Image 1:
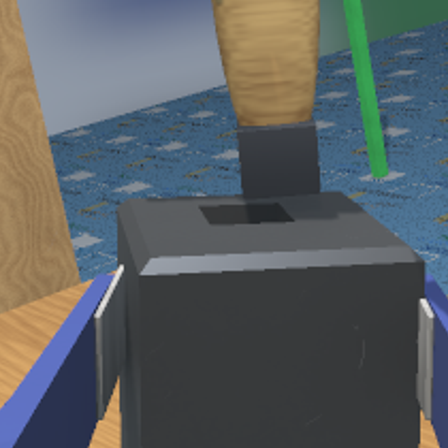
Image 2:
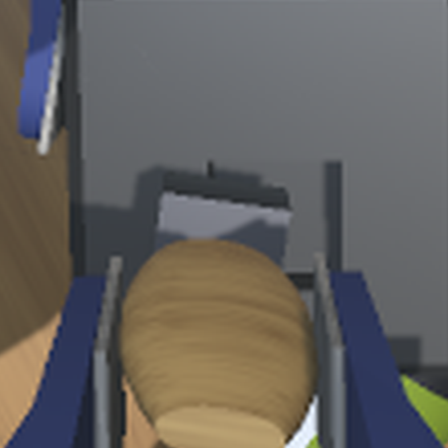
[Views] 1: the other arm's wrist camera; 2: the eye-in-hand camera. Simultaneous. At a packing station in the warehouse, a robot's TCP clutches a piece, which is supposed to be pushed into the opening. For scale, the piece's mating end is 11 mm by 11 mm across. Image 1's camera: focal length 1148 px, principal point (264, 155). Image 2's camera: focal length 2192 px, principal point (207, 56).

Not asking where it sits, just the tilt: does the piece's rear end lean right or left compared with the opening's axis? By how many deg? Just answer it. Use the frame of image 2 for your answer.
right, 5°

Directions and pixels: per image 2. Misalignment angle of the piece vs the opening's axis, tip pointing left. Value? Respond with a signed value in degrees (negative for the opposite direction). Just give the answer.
5

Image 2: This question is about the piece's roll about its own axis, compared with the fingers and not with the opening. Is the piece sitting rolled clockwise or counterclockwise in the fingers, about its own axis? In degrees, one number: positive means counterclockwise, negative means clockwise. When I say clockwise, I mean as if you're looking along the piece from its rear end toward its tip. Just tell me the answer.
-10

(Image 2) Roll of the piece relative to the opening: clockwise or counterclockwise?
clockwise

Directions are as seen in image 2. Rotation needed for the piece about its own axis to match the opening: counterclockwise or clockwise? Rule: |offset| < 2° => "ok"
counterclockwise

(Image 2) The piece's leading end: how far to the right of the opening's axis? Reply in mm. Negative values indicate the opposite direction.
-5

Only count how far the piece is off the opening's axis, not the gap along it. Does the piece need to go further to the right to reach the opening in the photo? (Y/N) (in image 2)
Y
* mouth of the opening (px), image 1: (245, 213)
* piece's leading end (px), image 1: (280, 188)
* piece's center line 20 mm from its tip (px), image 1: (269, 50)
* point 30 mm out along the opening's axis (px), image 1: (246, 3)
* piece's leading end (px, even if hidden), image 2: (216, 237)
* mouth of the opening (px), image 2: (275, 226)
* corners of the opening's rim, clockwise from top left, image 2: (207, 161), (341, 161), (343, 291), (210, 291)
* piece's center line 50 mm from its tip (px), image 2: (220, 413)
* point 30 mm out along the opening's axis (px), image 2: (253, 319)
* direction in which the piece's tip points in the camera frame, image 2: [0.00, -0.15, 0.99]
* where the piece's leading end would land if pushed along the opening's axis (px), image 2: (220, 228)
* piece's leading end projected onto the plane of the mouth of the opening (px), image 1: (280, 212)

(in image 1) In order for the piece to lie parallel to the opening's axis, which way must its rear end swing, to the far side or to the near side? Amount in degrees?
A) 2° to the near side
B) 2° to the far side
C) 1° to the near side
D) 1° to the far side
B

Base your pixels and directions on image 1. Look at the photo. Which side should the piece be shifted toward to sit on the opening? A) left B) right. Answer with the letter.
A

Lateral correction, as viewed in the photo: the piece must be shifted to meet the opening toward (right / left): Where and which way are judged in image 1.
Left
